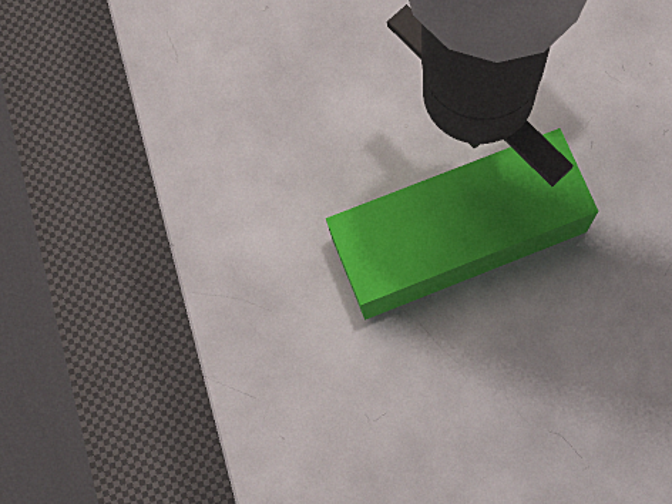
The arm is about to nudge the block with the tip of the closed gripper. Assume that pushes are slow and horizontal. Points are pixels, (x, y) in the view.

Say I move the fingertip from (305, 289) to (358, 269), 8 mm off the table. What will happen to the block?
It slides along with almost no turn.
